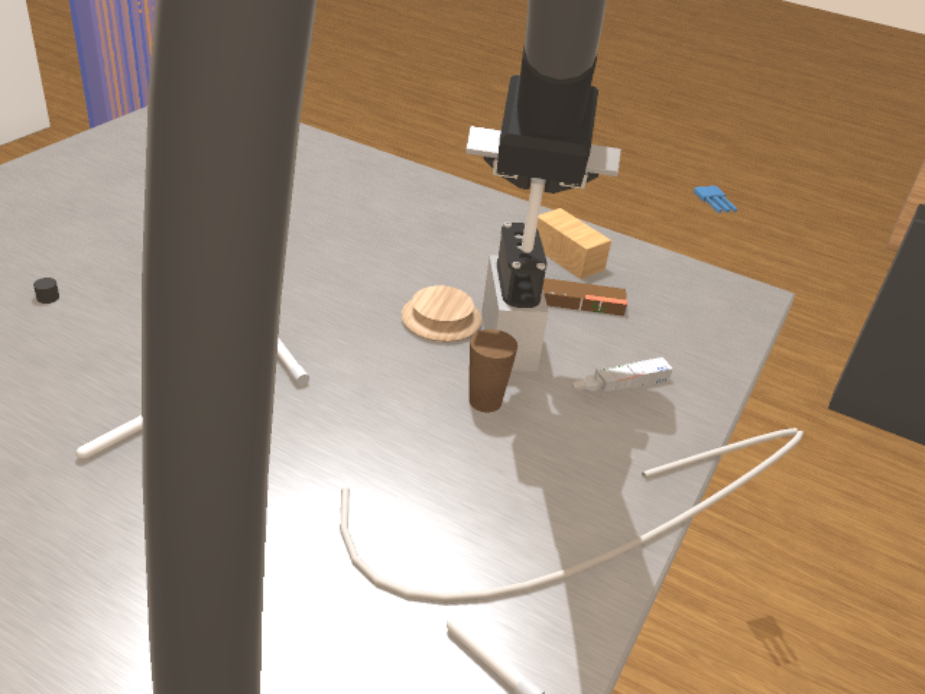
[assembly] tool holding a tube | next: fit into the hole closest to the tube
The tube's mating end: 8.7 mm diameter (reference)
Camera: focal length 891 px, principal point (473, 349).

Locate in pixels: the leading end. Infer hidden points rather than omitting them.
(526, 252)
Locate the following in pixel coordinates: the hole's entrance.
(525, 256)
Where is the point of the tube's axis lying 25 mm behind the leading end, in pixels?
(531, 221)
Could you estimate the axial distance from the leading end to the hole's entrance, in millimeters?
3.9
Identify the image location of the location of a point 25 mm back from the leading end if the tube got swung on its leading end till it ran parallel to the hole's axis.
(531, 222)
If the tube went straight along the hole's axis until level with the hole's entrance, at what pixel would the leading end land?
(525, 256)
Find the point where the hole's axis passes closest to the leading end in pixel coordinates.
(526, 252)
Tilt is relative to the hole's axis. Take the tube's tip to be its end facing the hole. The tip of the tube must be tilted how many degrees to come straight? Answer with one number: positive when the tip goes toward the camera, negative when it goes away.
-7°
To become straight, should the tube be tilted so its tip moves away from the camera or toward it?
It should be tilted so its tip moves away from the camera.
